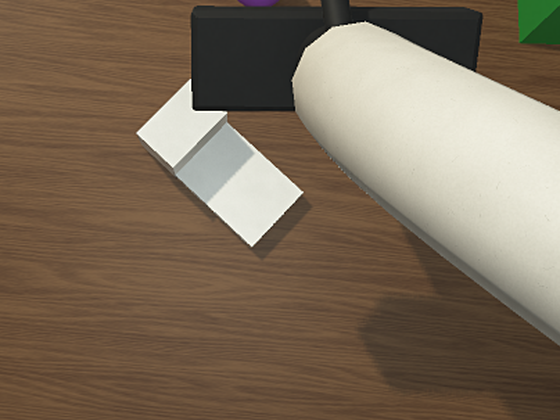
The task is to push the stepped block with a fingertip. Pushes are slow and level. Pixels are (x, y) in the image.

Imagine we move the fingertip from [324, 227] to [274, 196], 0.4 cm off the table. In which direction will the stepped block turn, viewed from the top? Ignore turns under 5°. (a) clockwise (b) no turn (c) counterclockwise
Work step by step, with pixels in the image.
In the image, it goes mostly left.
The center of mass is at [203, 149].
The push's line passes through the center of mass.
Pushing left, through the center of mass, slides it with almost no turn.
Answer: b
